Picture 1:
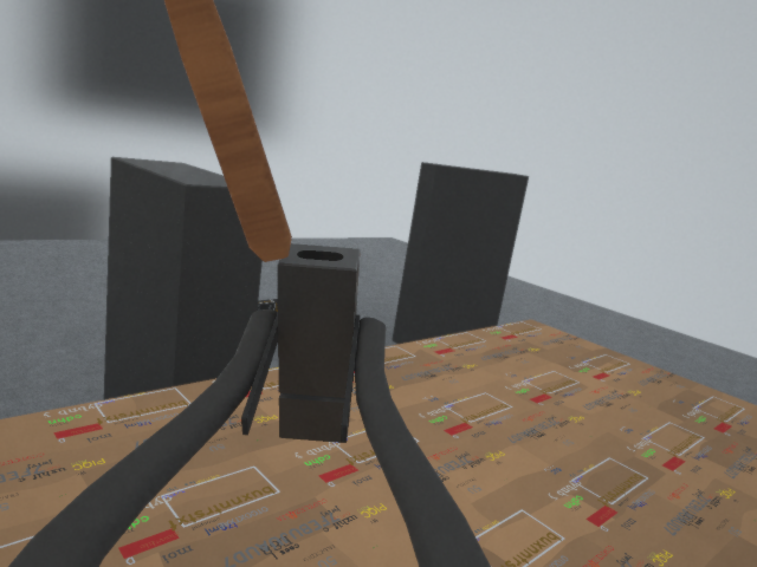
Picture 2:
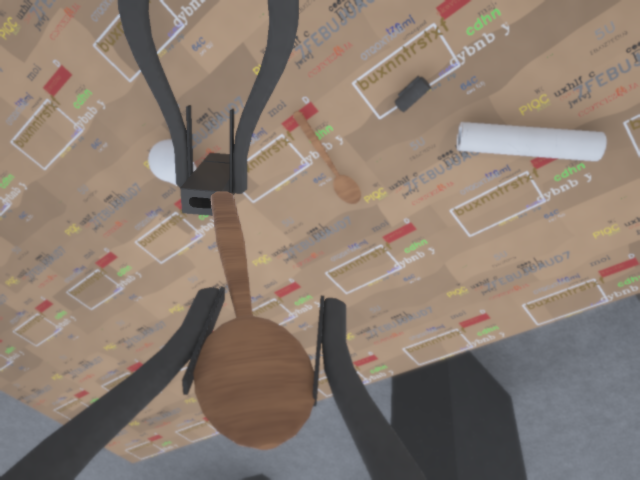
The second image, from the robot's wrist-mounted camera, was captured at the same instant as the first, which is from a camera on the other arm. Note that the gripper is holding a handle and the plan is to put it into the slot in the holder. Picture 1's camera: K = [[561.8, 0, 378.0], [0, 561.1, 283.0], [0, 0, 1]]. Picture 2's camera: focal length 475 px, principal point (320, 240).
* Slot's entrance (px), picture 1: (320, 255)
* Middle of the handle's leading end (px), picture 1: (276, 258)
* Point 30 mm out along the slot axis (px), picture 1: (323, 123)
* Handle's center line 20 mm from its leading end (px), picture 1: (246, 171)
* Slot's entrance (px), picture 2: (201, 202)
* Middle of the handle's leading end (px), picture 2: (221, 194)
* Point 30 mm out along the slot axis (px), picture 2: (179, 234)
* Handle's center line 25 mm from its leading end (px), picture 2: (226, 219)
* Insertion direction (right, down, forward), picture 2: [0.05, -0.46, 0.88]
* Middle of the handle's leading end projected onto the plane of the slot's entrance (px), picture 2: (222, 193)
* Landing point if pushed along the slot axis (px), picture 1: (276, 262)
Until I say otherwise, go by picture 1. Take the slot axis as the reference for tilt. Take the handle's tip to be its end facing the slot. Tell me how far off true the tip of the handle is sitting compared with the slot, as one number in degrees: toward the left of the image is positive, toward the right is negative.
-17°
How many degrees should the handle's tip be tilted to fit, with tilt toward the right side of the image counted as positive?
-17°
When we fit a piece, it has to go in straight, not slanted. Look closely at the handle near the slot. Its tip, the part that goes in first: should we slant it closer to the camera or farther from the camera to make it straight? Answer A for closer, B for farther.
B
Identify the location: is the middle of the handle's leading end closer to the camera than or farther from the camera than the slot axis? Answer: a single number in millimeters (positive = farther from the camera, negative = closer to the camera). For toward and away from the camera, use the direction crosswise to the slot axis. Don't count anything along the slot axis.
-3.9
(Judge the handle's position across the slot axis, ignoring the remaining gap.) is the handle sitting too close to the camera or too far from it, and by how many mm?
too close to the camera, 3.9 mm
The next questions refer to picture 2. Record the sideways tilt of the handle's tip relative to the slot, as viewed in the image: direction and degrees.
Left, 17°
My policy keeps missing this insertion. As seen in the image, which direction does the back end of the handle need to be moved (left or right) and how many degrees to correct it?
Left, 17 degrees
